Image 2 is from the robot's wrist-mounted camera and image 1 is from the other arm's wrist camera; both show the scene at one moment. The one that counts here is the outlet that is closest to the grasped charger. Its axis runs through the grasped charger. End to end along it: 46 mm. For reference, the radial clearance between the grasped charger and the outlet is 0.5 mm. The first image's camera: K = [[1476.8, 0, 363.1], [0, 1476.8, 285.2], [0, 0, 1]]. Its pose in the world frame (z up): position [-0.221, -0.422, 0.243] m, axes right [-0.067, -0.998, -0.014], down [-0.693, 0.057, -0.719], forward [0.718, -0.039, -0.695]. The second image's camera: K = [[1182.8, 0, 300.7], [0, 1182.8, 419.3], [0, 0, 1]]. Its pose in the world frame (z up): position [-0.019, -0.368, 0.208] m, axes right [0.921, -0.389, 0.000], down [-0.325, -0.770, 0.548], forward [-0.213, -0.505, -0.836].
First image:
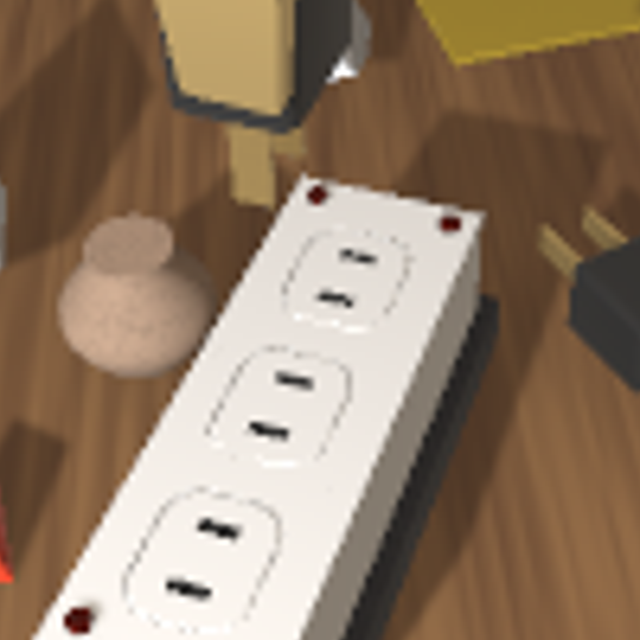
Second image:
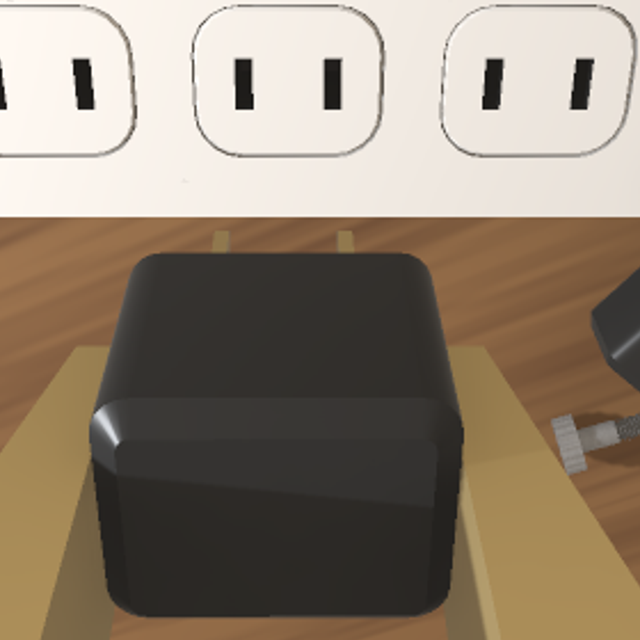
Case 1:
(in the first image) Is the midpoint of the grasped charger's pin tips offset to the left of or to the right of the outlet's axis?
right
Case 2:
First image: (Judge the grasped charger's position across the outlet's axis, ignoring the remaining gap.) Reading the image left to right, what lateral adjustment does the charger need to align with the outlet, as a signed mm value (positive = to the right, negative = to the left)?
-1 mm
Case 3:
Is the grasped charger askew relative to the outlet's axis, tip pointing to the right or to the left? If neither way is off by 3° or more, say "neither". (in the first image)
neither
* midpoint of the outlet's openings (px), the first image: (281, 405)
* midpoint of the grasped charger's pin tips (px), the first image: (271, 177)
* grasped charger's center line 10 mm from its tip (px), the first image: (267, 126)
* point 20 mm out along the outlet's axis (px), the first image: (275, 329)
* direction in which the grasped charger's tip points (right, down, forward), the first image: [0.01, 0.72, 0.69]
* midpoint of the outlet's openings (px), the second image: (288, 84)
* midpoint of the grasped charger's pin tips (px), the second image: (283, 257)
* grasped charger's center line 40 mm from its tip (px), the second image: (278, 483)
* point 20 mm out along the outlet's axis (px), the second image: (286, 132)
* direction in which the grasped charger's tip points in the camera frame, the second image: [0.00, -0.55, 0.84]
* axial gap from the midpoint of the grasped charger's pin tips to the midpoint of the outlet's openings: 54 mm
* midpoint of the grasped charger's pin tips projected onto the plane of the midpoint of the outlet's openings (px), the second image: (288, 92)
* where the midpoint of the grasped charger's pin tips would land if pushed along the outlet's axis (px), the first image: (288, 407)
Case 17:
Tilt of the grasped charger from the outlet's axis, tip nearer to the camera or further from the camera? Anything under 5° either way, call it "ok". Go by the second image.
ok
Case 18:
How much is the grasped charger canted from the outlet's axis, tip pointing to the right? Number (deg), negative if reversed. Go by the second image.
0
